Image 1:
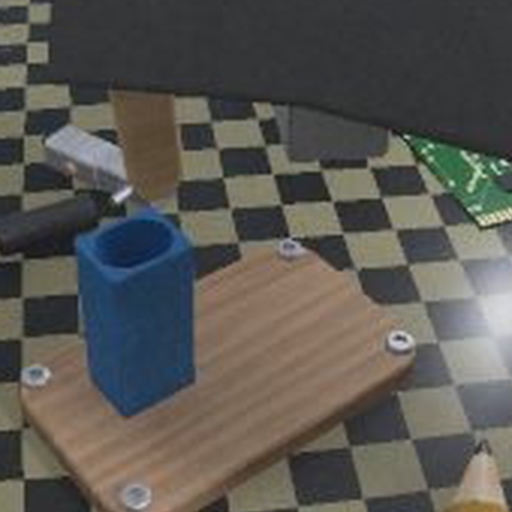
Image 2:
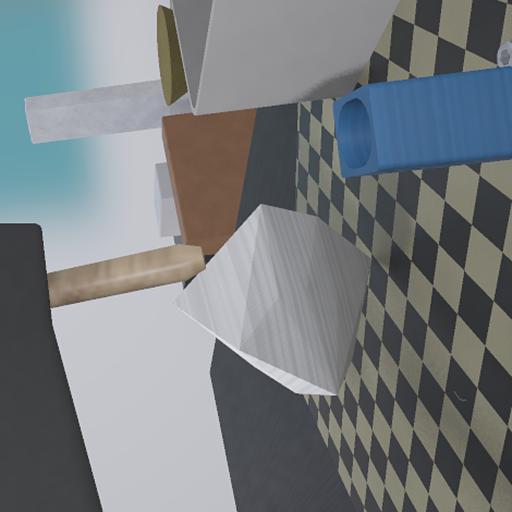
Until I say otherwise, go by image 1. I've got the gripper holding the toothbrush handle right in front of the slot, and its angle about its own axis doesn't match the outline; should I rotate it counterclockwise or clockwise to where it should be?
Rotate it 23° counterclockwise.

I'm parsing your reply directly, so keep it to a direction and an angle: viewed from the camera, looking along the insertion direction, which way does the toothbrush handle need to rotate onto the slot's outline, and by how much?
counterclockwise 23°

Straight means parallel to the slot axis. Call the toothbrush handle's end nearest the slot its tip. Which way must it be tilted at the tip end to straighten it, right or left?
left

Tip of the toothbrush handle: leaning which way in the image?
Right

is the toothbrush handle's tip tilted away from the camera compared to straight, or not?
yes

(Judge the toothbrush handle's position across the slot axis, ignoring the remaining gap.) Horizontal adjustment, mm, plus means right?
-5 mm

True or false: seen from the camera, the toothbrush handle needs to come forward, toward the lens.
False

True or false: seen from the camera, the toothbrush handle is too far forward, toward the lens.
True

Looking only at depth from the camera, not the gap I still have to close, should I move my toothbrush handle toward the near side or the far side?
Toward the far side.
